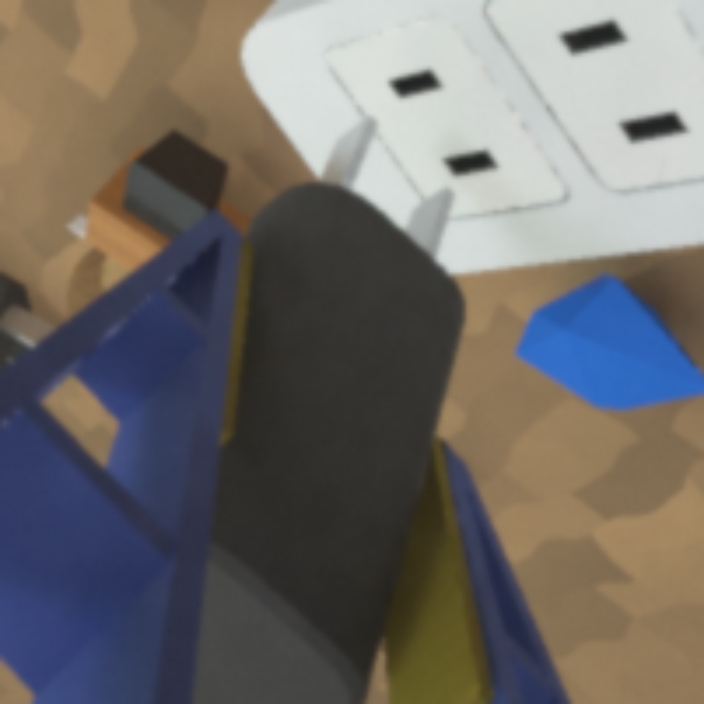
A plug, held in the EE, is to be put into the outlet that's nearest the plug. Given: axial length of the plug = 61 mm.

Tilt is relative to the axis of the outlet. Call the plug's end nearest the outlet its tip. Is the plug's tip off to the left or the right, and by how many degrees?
The left, 9°

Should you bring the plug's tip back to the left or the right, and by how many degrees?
The right, 9°

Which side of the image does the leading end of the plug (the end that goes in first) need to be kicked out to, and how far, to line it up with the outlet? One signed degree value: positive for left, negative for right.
-9°

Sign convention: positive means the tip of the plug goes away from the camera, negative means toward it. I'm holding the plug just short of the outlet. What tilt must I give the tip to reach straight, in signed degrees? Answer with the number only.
-11

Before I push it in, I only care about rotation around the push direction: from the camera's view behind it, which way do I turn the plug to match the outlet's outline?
Clockwise

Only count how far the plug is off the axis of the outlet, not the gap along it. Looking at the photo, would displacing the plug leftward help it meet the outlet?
No

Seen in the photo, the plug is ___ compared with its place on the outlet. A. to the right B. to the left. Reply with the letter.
B

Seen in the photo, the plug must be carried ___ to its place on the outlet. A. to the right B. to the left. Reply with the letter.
A
